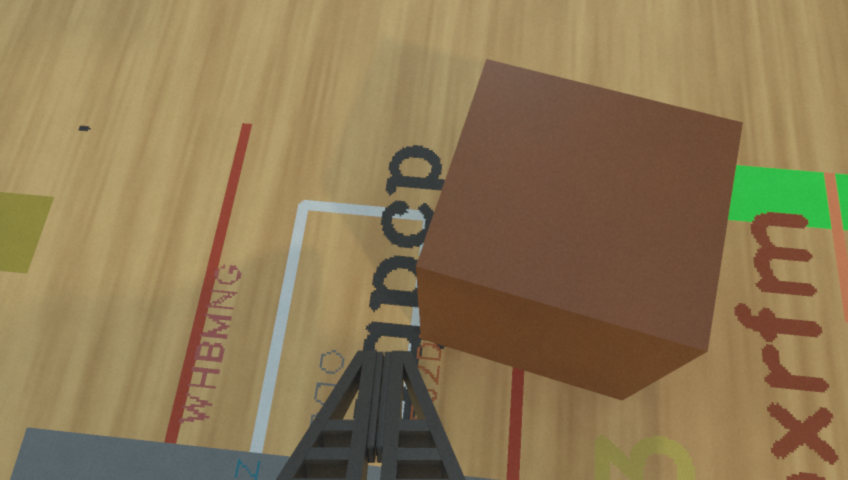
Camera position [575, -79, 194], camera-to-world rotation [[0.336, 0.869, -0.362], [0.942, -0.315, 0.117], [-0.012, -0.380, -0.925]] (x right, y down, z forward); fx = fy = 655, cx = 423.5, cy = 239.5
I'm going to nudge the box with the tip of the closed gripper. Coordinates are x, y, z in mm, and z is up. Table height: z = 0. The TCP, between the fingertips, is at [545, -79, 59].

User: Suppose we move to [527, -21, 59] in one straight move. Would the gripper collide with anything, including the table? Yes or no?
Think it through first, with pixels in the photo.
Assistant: Path of the gripper's tip: [384, 358] to [600, 200]
Height above the table: 59 mm to 59 mm
After 22 mm, a finger hits the box at [493, 291].
Answer: Yes
